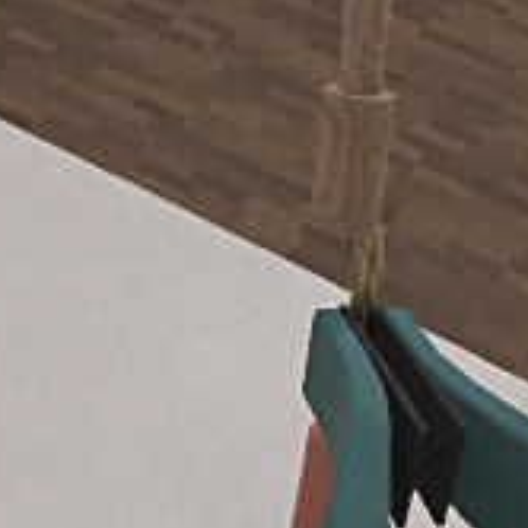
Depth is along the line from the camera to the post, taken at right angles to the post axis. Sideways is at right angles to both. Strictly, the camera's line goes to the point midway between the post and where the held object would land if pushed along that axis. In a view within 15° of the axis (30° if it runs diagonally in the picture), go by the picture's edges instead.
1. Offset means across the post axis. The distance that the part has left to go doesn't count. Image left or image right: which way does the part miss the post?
Image left
